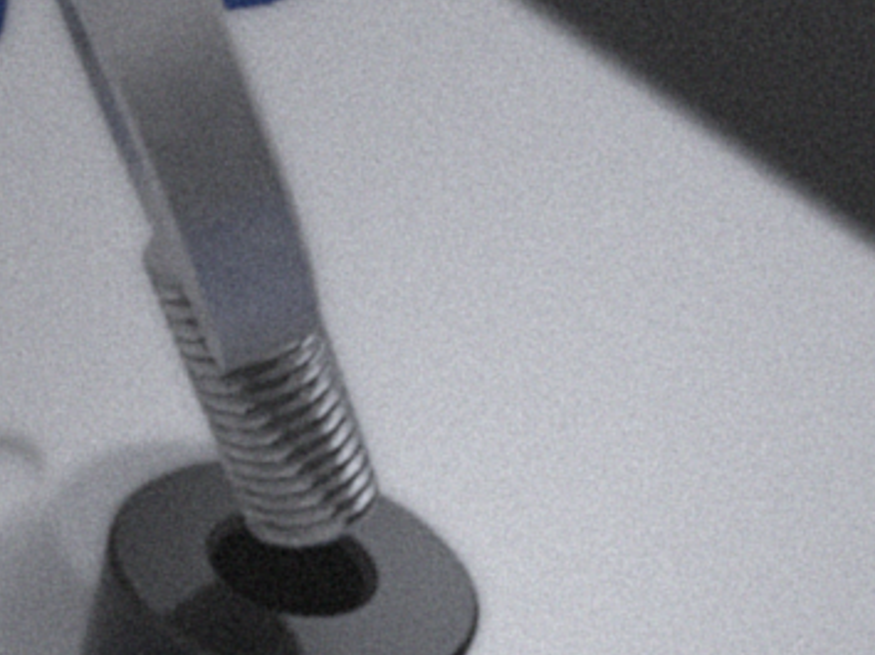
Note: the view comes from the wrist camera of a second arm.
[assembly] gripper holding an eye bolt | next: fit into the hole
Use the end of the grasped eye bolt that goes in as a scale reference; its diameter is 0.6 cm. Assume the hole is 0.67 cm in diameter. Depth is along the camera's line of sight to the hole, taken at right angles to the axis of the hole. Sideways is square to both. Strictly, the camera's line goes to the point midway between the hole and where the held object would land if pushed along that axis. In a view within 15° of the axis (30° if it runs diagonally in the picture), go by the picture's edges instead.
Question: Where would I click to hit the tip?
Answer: (313, 504)
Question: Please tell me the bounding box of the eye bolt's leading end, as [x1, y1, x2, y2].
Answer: [247, 460, 382, 549]
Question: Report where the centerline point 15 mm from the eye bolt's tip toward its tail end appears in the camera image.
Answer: (211, 234)
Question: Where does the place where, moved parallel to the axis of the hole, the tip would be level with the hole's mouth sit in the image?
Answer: (293, 563)
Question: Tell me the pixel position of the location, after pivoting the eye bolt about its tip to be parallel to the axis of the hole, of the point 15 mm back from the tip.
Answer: (413, 202)
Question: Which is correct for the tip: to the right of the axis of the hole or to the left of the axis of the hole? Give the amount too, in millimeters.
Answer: 0.1 mm right
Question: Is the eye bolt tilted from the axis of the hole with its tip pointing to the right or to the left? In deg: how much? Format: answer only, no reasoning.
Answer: 27 degrees right
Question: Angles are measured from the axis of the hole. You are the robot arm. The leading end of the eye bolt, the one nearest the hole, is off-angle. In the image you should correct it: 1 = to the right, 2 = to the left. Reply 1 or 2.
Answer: 2
